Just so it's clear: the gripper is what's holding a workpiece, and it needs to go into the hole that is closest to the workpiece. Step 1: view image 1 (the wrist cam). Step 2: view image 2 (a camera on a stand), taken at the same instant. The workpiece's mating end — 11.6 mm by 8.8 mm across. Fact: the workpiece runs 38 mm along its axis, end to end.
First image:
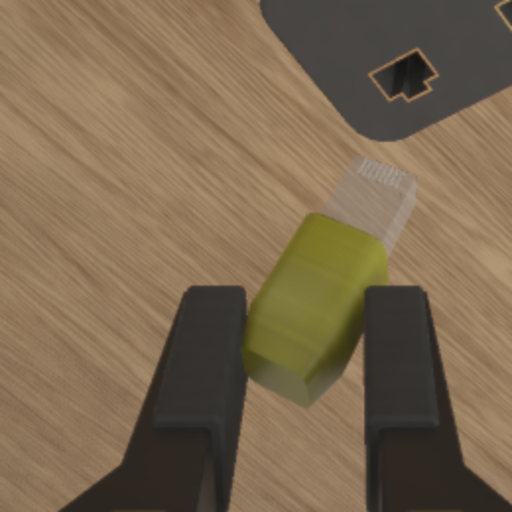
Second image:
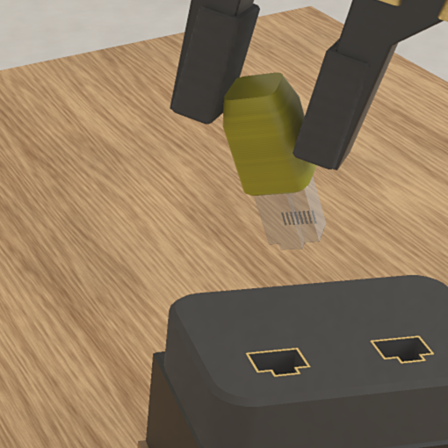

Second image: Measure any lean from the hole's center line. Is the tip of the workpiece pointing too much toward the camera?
No
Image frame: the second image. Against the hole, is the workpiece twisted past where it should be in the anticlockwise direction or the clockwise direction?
clockwise
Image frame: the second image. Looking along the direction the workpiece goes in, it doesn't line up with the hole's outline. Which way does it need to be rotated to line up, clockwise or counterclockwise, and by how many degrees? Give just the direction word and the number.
counterclockwise 36
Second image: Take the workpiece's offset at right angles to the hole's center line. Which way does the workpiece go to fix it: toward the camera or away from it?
Toward the camera, 0.9 mm.
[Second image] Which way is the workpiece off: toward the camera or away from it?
Away from the camera, 0.9 mm.
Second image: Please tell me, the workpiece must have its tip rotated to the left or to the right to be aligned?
To the left.
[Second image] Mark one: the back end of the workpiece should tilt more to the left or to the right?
right
